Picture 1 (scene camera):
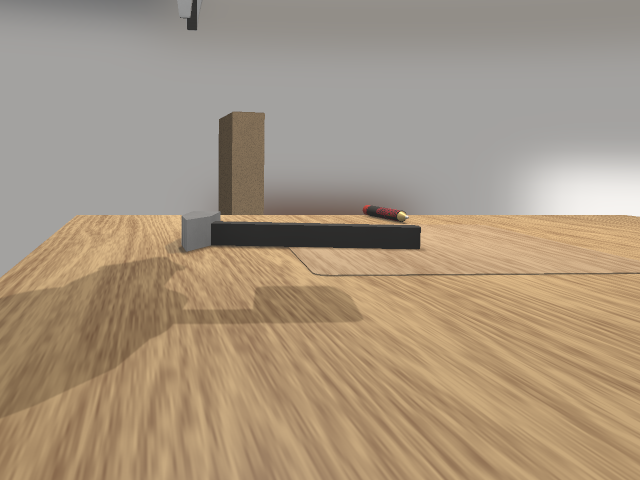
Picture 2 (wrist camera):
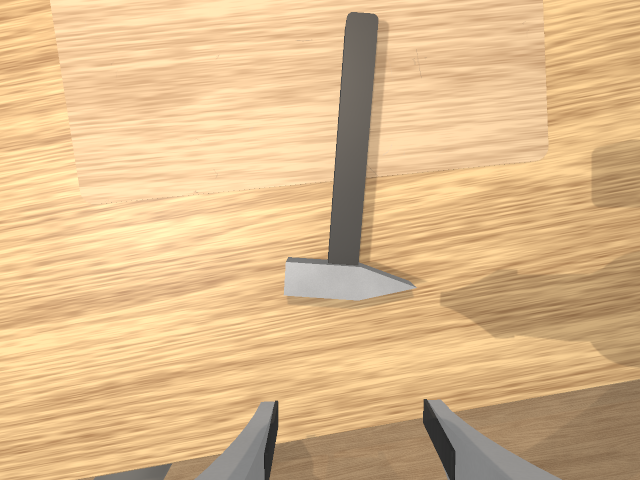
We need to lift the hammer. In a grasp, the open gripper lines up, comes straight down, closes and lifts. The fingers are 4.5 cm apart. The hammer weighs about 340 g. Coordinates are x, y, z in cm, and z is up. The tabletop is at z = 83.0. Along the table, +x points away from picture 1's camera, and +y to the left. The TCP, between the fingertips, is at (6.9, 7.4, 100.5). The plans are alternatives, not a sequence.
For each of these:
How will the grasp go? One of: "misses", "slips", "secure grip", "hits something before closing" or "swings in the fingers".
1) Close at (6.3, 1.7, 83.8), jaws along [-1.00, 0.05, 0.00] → secure grip
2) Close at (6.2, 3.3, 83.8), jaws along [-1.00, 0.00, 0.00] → secure grip
